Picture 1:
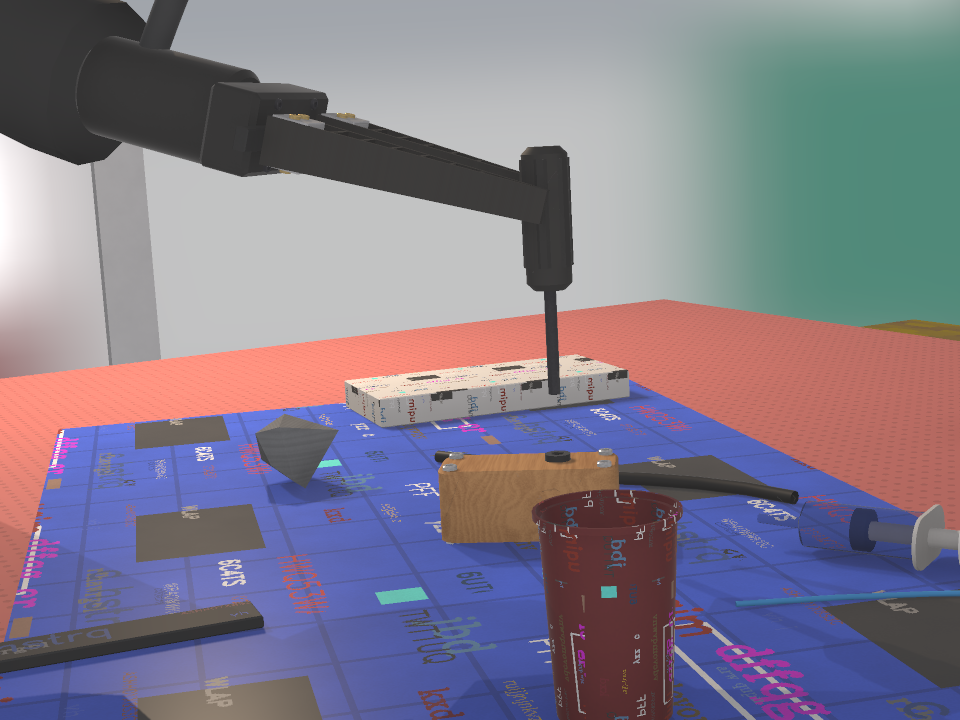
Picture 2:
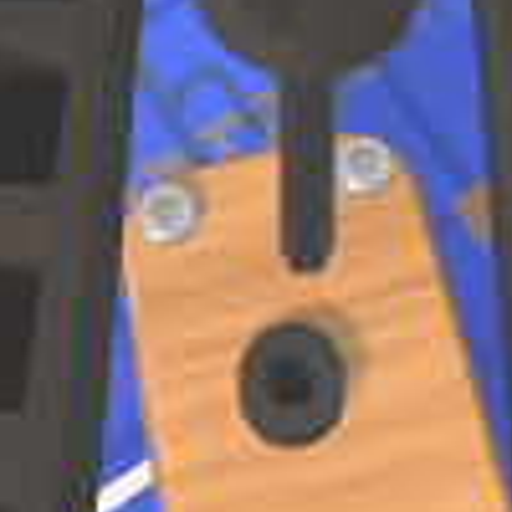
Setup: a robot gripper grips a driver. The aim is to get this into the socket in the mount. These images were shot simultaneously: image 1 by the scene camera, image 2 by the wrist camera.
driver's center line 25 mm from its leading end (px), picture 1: [551, 336]
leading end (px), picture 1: [554, 394]
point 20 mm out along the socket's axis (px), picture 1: [555, 407]
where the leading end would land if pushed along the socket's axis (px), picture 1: [557, 454]
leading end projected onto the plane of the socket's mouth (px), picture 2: [306, 374]
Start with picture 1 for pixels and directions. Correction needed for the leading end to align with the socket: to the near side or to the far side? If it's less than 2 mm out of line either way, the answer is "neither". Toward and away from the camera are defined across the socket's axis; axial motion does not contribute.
neither
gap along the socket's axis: 26 mm
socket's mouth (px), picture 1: [557, 453]
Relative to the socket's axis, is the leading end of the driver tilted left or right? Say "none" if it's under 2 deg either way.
none
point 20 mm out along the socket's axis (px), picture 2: [291, 284]
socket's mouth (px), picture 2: [292, 377]
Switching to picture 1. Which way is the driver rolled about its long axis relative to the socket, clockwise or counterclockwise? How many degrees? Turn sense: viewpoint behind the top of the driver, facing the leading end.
14 deg clockwise
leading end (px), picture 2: [306, 250]
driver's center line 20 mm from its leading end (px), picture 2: [306, 142]
